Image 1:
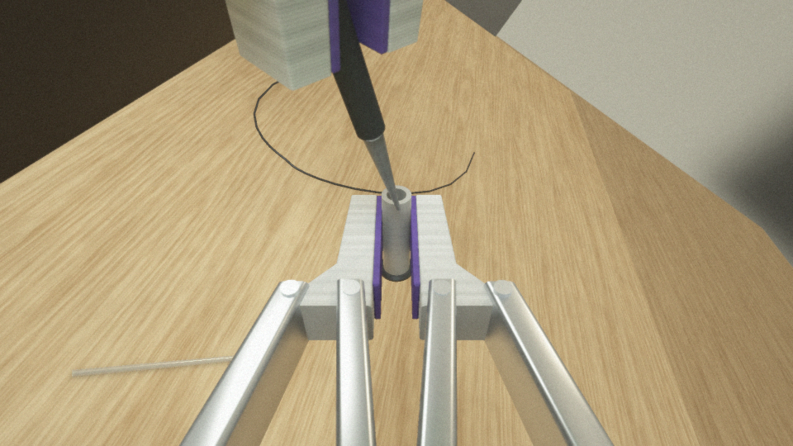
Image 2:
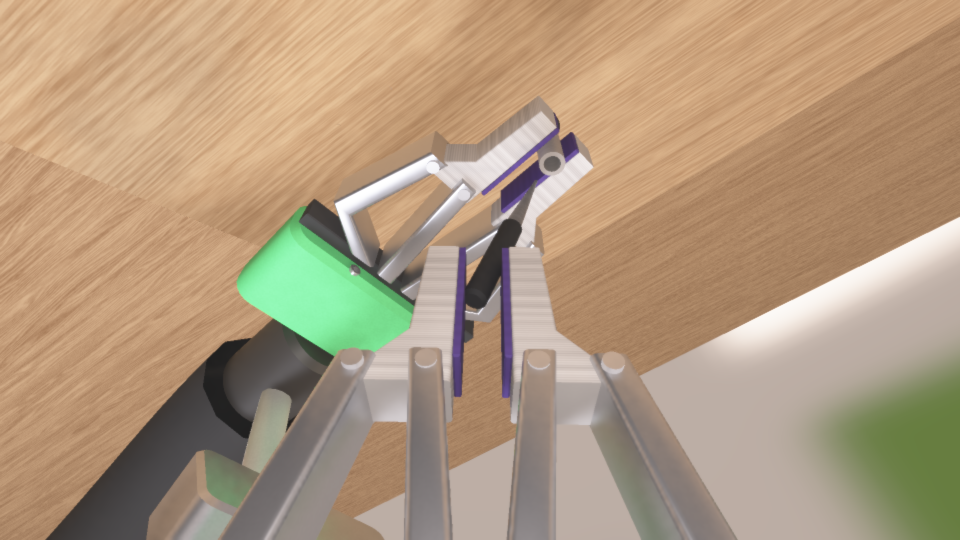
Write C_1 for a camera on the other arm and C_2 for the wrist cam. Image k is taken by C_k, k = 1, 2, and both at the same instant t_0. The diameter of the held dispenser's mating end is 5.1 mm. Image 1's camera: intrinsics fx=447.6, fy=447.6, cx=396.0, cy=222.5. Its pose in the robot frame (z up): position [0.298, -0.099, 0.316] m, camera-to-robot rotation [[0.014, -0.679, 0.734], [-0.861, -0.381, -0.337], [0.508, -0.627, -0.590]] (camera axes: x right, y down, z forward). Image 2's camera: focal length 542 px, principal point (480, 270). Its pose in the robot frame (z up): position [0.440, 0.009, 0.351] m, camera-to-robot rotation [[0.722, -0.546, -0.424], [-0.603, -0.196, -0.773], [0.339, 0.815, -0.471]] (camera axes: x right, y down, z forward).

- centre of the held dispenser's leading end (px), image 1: (398, 209)
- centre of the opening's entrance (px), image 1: (396, 194)
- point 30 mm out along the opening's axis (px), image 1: (396, 99)
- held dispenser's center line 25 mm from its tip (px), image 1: (376, 147)
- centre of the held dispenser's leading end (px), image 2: (536, 181)
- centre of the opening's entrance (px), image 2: (552, 163)
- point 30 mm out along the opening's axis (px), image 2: (561, 209)
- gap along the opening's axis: 1.2 mm
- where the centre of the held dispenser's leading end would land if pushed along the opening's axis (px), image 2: (535, 179)
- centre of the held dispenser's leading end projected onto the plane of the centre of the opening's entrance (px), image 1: (398, 212)
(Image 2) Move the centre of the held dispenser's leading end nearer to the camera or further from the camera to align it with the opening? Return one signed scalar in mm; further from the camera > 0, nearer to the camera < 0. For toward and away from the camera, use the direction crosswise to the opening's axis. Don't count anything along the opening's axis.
-4.6
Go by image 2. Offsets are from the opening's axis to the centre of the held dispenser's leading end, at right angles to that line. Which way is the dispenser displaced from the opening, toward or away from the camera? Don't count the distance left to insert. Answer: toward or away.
away
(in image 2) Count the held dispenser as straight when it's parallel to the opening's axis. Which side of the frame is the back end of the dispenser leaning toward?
Left
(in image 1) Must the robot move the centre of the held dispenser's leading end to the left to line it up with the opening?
yes
